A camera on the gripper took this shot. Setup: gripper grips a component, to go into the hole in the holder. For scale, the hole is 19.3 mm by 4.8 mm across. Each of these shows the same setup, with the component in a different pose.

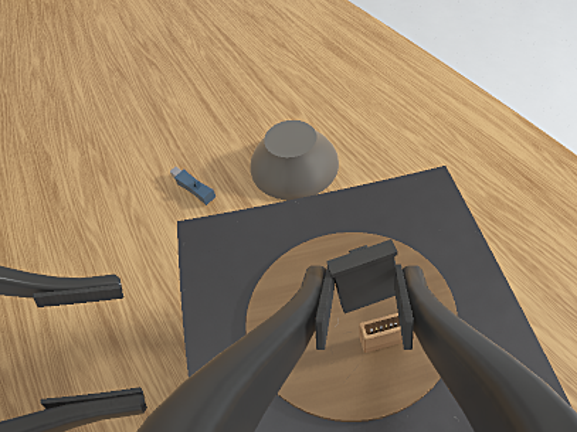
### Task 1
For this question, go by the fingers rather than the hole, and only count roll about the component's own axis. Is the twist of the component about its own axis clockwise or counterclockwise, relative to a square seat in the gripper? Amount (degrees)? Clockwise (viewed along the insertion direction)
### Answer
Counterclockwise, 20 deg
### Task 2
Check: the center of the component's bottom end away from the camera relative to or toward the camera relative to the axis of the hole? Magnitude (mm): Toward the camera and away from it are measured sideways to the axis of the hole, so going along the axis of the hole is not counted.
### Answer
Toward, 4.1 mm
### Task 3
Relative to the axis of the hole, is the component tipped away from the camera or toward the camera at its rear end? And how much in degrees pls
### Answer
Away, 2 deg
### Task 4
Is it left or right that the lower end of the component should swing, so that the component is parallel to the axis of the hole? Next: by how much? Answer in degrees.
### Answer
Left, 5 deg
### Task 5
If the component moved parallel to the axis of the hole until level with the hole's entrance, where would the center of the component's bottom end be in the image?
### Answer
[368, 332]
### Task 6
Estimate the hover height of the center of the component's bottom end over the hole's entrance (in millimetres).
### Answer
30.5 mm

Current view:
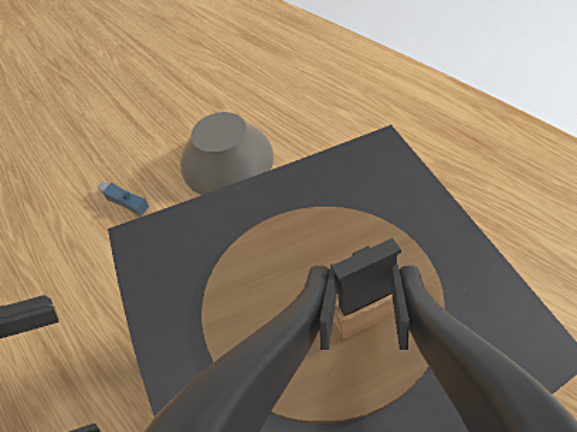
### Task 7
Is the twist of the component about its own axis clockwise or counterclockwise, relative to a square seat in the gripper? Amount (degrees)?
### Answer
Counterclockwise, 29 deg
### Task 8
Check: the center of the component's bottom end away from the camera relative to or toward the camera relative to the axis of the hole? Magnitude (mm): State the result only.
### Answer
0.0 mm
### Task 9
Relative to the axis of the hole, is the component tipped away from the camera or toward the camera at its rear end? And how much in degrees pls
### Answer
0 deg
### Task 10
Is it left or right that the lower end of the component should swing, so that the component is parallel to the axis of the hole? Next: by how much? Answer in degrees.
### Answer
0 deg
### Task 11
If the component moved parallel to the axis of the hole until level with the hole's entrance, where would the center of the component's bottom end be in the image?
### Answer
[366, 299]
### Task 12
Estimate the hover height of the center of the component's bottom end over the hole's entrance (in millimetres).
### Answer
0.7 mm

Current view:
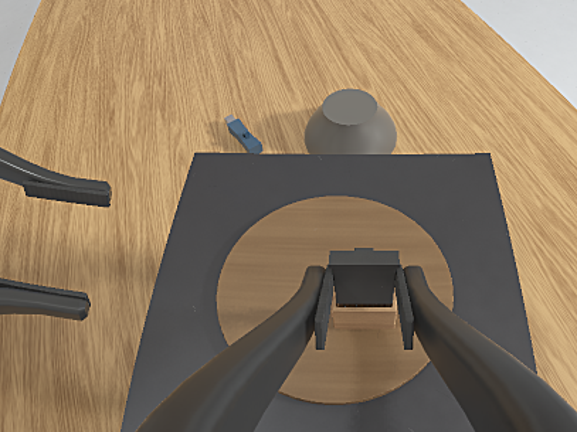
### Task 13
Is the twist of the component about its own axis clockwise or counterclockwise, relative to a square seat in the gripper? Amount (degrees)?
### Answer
0 deg
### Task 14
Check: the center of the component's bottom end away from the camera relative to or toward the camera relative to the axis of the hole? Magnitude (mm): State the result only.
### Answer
Toward, 0.1 mm
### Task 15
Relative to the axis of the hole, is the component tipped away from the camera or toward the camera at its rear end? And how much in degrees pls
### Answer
0 deg
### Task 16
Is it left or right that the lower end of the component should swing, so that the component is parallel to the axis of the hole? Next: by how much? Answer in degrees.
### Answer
0 deg
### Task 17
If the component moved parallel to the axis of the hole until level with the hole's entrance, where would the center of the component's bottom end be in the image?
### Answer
[364, 301]
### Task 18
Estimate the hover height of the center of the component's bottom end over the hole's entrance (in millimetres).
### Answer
2.6 mm

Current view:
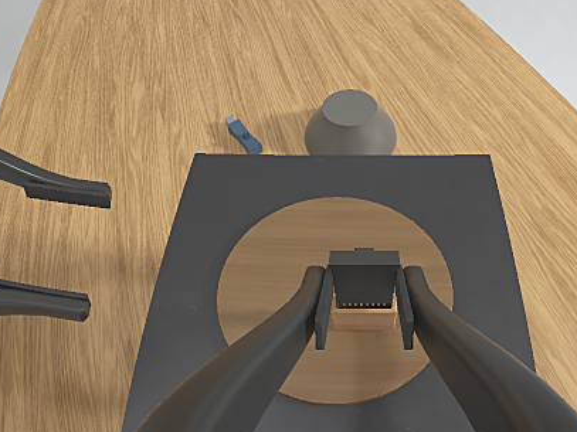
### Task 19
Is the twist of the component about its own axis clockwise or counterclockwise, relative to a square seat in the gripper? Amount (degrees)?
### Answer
0 deg
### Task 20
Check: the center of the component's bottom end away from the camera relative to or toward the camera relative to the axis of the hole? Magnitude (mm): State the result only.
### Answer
0.0 mm
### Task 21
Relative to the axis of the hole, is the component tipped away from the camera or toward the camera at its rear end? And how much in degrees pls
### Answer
0 deg
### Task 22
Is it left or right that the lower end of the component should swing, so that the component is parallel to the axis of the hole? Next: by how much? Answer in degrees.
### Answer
0 deg
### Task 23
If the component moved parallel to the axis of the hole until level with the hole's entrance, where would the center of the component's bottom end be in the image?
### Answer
[364, 302]
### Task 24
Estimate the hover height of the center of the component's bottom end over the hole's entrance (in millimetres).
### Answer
3.3 mm
